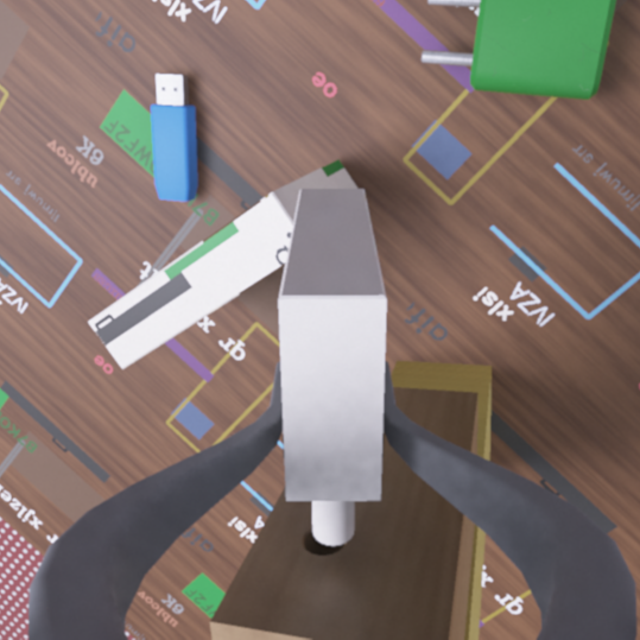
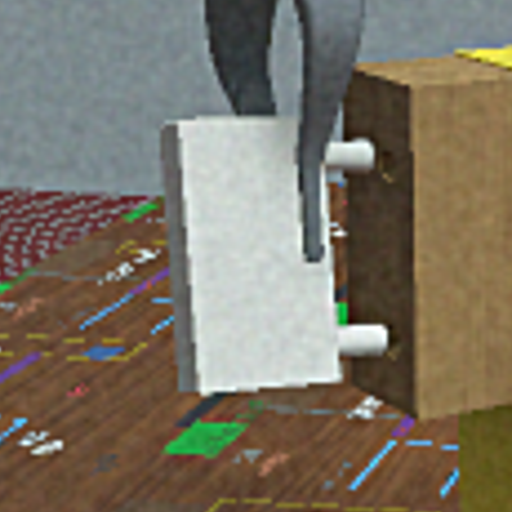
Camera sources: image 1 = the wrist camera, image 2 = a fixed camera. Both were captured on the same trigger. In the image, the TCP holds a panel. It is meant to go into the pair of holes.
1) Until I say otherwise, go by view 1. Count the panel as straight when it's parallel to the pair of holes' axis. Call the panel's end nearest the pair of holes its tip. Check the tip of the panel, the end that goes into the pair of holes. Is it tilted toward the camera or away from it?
Away from it

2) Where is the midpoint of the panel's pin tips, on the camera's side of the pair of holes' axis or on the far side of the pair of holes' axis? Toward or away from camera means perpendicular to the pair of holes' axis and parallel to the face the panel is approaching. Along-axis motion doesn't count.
camera's side

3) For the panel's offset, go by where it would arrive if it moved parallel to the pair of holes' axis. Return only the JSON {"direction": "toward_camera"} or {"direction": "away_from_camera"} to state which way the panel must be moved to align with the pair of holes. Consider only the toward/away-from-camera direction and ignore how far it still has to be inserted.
{"direction": "away_from_camera"}

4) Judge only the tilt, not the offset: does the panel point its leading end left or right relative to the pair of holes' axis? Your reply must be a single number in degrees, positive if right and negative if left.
-3

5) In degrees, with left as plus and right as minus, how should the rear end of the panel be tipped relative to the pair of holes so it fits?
+3°

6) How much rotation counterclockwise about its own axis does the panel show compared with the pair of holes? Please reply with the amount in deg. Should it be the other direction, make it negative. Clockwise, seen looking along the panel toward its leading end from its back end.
15

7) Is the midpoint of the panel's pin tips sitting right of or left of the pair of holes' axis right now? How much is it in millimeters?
4.1 mm left
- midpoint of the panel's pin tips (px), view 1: (333,454)
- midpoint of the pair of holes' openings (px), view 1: (353,469)
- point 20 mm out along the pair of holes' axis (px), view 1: (348,388)
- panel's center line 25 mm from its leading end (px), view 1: (332,350)
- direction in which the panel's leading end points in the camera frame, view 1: [0.00, 0.93, 0.37]
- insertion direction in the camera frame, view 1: [0.06, 0.95, 0.30]
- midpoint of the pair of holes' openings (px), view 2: (390,255)
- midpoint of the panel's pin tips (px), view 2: (375,247)
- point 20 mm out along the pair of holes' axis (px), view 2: (318,265)
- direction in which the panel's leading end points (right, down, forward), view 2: [0.82, -0.07, 0.57]
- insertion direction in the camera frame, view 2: [0.78, -0.14, 0.61]
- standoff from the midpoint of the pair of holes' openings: 5.8 mm
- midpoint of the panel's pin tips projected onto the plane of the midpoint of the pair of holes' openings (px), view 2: (396,244)
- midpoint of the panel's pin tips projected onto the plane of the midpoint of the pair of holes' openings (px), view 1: (334,477)

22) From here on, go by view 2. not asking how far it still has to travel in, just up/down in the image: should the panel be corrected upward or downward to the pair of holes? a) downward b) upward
a

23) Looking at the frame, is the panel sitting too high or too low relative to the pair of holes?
Too high

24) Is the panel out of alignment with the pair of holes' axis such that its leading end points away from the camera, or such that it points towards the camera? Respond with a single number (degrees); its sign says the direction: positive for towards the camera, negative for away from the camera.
3

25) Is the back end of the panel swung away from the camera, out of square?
Yes

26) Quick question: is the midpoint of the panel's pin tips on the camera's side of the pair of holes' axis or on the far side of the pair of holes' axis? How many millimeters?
4.1 mm to the camera's side

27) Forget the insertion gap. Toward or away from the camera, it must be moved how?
Away from the camera
